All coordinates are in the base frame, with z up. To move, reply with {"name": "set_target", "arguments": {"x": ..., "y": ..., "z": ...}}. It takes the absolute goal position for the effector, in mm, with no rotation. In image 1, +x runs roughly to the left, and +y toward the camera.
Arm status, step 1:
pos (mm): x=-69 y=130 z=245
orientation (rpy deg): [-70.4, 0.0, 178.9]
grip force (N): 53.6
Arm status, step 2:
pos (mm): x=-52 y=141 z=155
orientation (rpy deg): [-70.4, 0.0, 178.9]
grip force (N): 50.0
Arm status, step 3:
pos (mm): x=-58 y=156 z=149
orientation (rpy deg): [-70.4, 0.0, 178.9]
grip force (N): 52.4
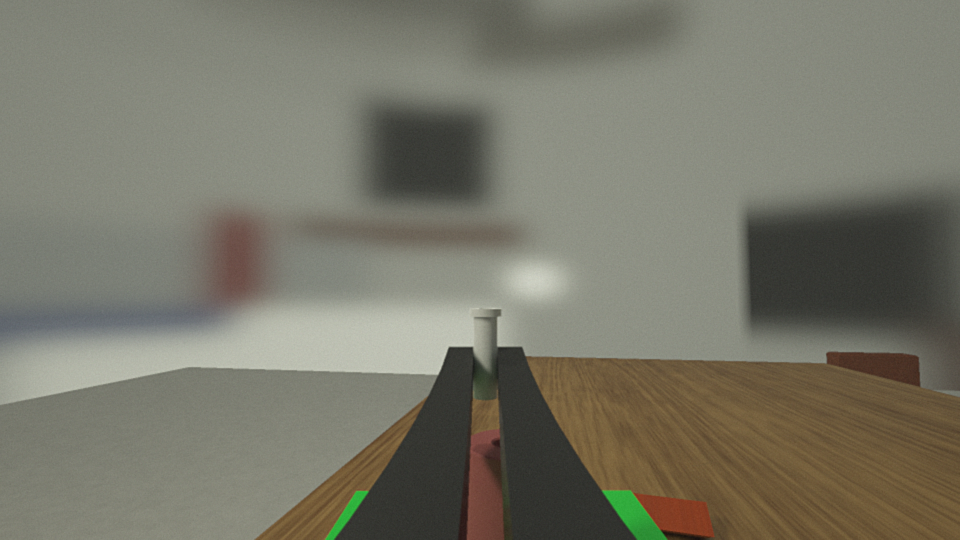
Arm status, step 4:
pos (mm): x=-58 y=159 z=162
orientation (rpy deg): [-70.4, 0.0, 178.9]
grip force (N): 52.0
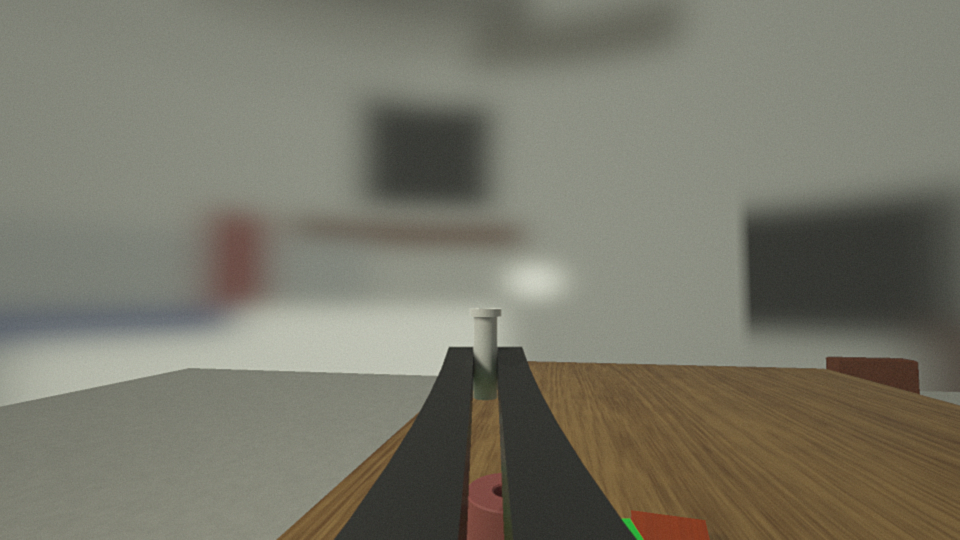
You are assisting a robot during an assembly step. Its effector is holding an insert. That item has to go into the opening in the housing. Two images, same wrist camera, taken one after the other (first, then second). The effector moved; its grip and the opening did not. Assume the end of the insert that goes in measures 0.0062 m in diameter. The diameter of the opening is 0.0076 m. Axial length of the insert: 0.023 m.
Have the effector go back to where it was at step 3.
{"name": "set_target", "arguments": {"x": -58, "y": 156, "z": 149}}
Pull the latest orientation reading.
[-70.4, 0.0, 178.9]
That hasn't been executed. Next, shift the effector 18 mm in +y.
{"name": "set_target", "arguments": {"x": -58, "y": 177, "z": 162}}
